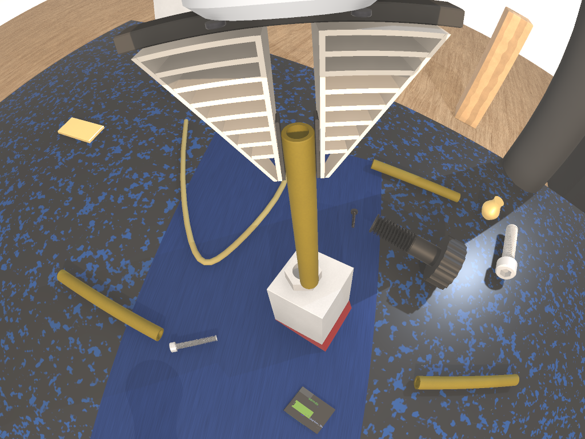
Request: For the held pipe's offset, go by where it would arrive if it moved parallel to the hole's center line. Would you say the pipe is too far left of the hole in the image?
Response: No
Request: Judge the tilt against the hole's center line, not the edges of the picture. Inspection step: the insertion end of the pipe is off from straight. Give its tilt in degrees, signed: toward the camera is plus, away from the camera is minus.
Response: -5.0°
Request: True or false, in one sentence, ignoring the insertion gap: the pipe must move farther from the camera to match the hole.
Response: True, it must move farther from the camera.
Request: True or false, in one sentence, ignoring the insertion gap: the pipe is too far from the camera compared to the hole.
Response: False, it is not too far from the camera.
